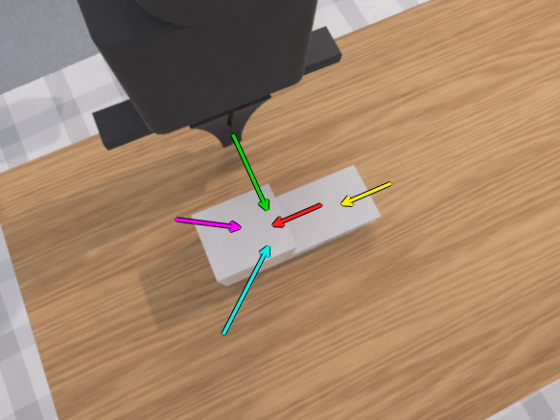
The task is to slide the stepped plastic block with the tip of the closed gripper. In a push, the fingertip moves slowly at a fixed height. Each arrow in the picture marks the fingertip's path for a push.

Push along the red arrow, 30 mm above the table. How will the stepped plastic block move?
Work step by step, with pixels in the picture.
The push goes from (320, 205) to (274, 224).
In the picture, it goes mostly left.
The center of mass is at (273, 229). Projected to the push's height, it's at (274, 224).
The push's line passes through the center of mass.
Pushing left, through the center of mass, slides it with almost no turn.
Answer: It slides along with almost no turn.
